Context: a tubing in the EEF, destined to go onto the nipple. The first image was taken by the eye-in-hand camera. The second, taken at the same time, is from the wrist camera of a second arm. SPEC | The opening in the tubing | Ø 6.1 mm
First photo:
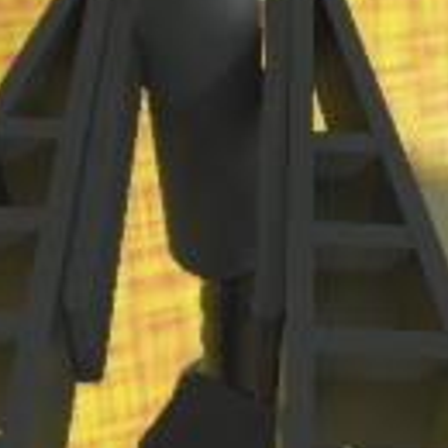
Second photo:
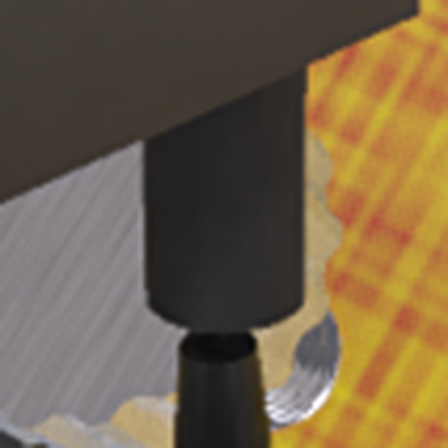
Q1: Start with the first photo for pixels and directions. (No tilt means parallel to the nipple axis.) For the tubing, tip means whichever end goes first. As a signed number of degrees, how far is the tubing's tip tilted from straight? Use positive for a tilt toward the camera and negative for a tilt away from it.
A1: +4°
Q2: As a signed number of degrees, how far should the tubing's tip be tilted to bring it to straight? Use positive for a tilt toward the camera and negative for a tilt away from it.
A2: -4°
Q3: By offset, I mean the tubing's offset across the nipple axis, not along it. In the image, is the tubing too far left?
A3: Yes
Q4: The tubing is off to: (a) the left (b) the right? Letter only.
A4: a
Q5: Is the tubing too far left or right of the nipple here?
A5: left
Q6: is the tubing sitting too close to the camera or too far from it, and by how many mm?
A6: too far from the camera, 1.2 mm
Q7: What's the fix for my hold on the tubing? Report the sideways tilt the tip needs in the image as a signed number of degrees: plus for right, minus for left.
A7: -3°
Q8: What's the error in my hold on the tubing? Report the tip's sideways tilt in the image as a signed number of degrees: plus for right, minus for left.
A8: 3°
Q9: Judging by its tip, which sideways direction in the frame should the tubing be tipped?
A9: Left
